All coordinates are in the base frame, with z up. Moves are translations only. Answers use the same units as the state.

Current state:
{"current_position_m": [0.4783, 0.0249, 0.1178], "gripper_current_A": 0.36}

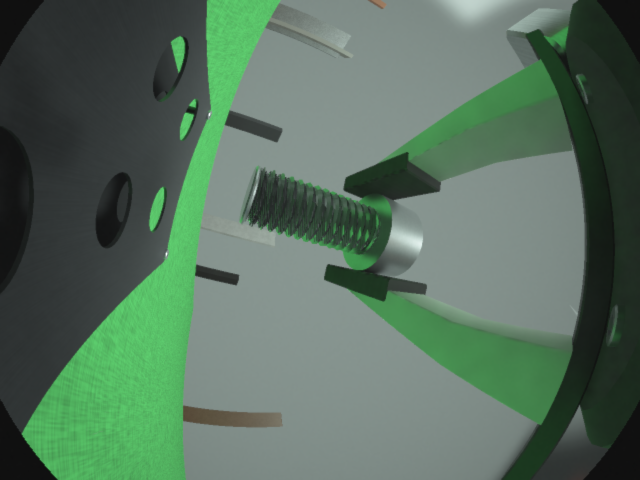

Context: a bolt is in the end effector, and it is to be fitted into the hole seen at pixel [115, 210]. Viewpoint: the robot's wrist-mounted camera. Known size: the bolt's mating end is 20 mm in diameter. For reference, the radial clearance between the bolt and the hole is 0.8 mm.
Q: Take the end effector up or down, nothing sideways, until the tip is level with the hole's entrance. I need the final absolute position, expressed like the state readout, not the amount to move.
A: [0.4783, 0.0249, 0.0804]
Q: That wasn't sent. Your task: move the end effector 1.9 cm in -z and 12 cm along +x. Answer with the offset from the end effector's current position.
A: [0.1200, 0.0000, -0.0190]
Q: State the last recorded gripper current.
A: 0.36 A
